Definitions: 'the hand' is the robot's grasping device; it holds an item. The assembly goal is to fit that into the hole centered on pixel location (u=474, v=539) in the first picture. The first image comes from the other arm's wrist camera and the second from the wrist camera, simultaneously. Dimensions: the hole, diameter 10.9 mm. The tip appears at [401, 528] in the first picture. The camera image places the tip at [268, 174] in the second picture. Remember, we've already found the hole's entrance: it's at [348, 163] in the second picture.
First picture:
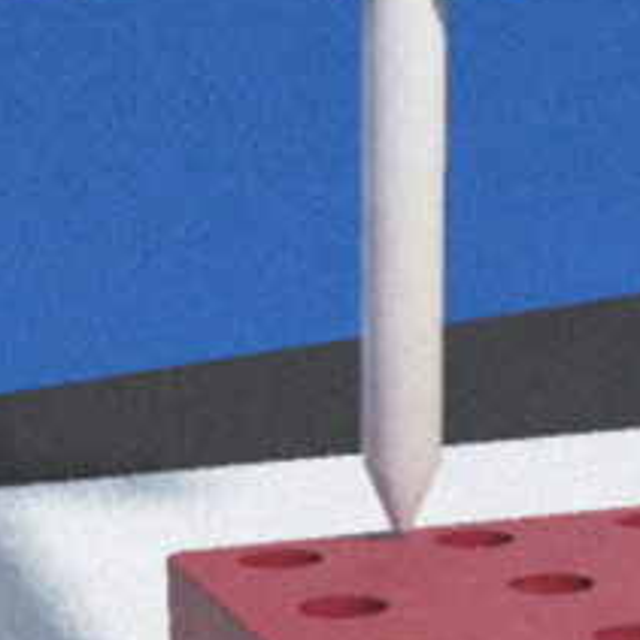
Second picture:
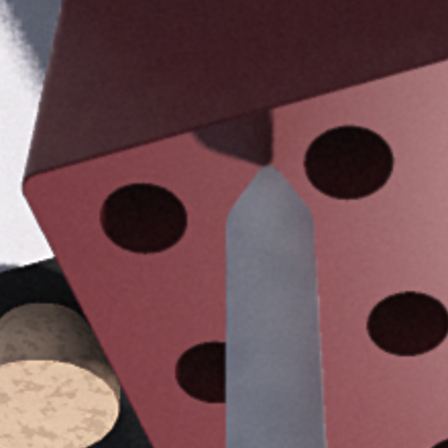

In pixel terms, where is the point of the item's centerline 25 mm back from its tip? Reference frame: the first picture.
[402, 345]
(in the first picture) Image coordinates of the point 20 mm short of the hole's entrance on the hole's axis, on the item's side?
[472, 390]
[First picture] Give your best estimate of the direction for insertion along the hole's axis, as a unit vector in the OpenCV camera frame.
[0.00, 0.98, 0.18]
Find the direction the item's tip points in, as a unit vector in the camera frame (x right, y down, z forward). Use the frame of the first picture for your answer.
[-0.03, 0.96, 0.27]
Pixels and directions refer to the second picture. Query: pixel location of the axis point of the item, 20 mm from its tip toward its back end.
[271, 288]
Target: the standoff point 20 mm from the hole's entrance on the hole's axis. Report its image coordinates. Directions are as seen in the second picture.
[354, 264]
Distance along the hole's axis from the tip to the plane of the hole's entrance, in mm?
2 mm
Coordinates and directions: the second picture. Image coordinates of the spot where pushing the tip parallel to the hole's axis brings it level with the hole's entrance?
[268, 165]
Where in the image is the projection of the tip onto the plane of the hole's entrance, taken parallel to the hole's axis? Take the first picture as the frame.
[401, 541]
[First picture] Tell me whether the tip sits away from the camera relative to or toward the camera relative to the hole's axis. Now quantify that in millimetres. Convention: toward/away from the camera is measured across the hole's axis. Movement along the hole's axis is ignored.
1 mm toward
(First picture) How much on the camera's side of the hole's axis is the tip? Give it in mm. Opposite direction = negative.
1
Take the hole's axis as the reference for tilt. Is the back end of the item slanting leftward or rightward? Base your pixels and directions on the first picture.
It slants rightward.
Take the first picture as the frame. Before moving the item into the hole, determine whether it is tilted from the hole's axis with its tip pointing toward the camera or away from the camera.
Away
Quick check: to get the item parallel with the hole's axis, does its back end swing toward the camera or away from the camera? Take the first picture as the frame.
Away
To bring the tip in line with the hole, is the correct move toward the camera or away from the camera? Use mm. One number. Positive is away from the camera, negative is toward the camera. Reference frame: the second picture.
0
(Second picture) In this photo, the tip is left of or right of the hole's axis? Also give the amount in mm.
10 mm left
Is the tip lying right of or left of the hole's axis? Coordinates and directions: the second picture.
Left
